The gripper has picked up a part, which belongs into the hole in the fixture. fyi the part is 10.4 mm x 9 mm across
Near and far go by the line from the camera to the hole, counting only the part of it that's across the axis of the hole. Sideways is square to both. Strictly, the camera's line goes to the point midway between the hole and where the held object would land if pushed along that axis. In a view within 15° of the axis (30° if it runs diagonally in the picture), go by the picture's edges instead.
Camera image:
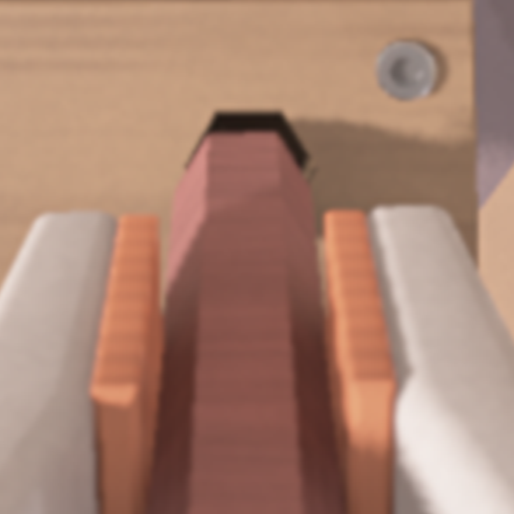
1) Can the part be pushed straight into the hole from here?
Not yet. Tilt the part's back end 10 degrees left and 5 degrees towards the camera, pivoting on its leading end. Then guide it straight in.
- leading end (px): (242, 186)
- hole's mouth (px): (250, 167)
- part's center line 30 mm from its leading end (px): (245, 448)
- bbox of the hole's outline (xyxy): [188, 110, 313, 225]
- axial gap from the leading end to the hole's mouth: 4.7 mm
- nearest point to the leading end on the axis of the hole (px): (242, 187)
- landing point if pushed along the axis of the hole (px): (250, 167)
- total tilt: 12 degrees
